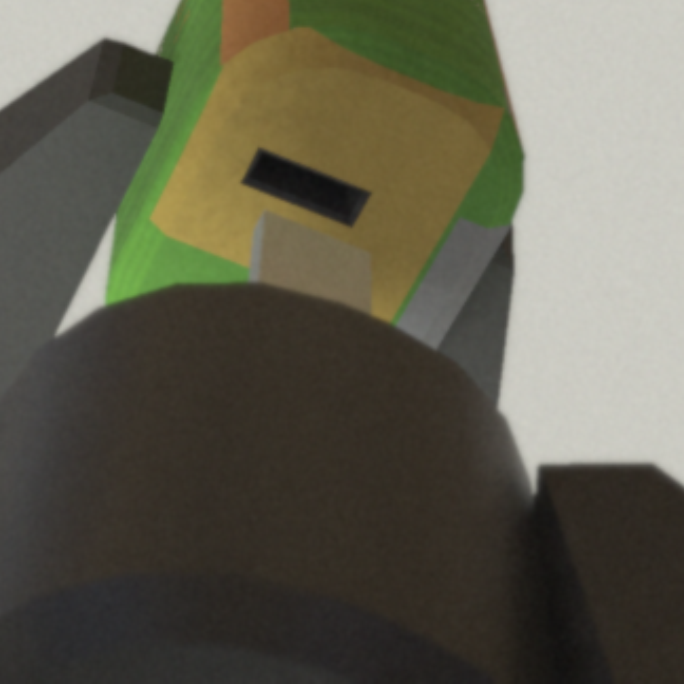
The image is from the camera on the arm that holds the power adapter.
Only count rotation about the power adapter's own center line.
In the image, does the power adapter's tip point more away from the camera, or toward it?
away
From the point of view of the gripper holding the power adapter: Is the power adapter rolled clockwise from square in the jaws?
yes
